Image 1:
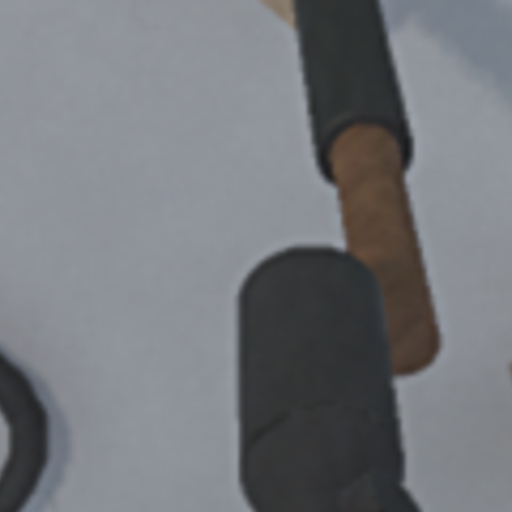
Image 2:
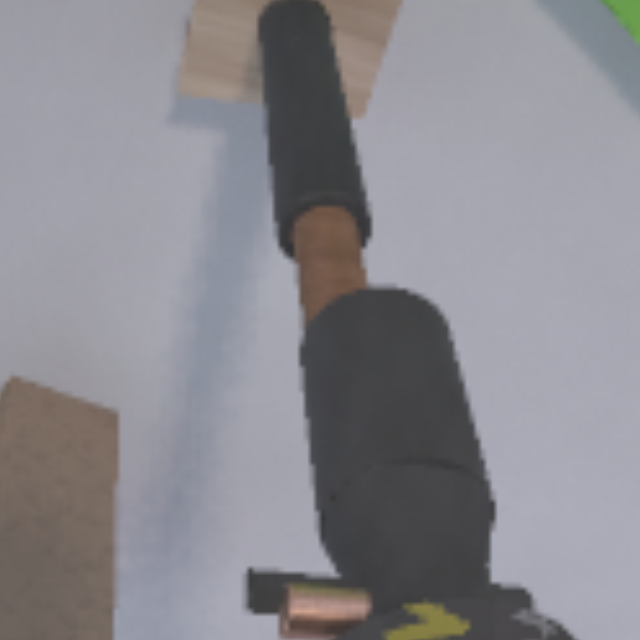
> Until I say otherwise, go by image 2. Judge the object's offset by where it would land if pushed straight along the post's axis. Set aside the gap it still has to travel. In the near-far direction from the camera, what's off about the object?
It's too near the camera.

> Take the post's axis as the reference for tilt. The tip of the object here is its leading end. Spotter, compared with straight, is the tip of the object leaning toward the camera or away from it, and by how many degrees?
Away from the camera, 1.6°

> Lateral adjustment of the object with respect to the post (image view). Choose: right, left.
Left

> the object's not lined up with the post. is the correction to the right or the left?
to the left

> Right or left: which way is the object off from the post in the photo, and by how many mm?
Right, 2.9 mm
